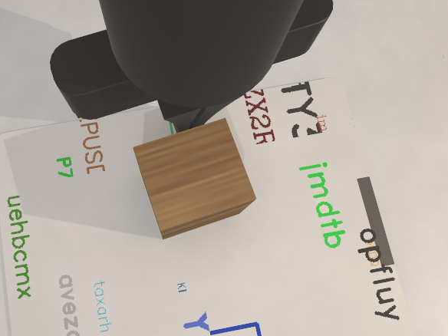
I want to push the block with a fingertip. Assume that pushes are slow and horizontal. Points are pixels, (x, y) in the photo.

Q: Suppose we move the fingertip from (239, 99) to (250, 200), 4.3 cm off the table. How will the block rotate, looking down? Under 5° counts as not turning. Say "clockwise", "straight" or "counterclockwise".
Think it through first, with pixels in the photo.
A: In the photo, it goes mostly down.
The center of mass is at (191, 183). Projected to the push's height, it's at (192, 178).
The push's line passes right of the center of mass.
Pushing down, right of the center of mass, turns it clockwise.
Answer: clockwise
